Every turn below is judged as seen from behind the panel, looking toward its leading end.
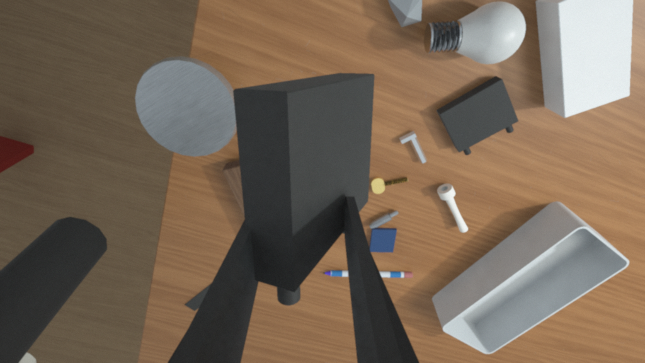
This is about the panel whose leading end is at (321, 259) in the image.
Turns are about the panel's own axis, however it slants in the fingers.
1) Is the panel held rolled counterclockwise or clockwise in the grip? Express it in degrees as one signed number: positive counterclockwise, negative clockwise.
-25

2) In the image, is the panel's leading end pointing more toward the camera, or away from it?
away

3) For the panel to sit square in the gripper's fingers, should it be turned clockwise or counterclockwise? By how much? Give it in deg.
counterclockwise, 25 deg
